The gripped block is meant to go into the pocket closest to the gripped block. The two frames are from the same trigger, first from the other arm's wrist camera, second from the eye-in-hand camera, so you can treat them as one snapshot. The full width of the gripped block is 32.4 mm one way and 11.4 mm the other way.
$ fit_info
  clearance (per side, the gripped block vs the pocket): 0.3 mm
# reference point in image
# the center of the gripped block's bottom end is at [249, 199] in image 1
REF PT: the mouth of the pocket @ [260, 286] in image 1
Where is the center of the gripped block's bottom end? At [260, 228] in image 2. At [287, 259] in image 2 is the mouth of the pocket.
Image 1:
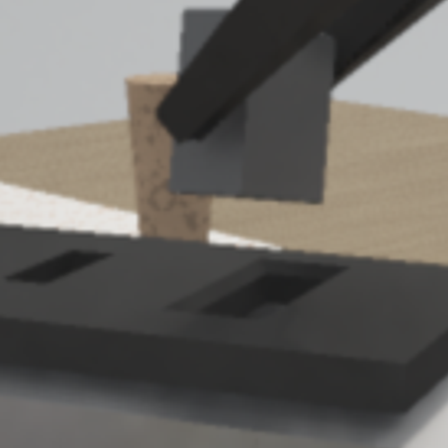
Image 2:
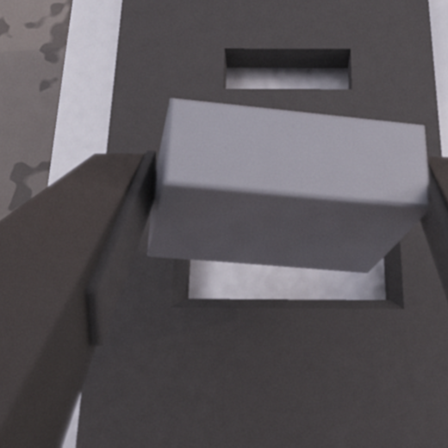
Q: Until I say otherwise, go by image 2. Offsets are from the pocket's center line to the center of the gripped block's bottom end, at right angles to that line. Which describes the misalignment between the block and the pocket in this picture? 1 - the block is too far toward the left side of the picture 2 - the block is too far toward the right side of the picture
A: 1
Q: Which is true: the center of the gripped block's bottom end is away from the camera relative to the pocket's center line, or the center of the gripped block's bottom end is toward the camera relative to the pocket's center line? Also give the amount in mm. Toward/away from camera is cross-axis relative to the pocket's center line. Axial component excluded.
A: 0 mm
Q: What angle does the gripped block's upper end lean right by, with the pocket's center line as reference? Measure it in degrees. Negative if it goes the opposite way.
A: 12
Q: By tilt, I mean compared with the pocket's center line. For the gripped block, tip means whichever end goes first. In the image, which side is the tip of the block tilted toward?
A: Left
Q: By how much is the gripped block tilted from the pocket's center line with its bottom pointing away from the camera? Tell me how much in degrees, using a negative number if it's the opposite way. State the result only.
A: -1
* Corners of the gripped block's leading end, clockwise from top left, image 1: [168, 193], [240, 197], [323, 204], [257, 200]
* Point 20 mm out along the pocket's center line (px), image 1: [261, 159]
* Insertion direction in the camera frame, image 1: [-0.04, 0.96, 0.27]
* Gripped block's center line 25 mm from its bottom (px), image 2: [297, 158]
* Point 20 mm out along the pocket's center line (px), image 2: [288, 217]
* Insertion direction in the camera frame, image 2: [0.01, 0.45, 0.89]
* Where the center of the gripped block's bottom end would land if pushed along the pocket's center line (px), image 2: [261, 258]
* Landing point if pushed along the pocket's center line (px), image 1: [249, 292]
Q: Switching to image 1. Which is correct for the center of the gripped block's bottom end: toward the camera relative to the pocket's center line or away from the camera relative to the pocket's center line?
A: Toward
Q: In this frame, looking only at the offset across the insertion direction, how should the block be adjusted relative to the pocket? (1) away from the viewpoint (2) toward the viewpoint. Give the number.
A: 1
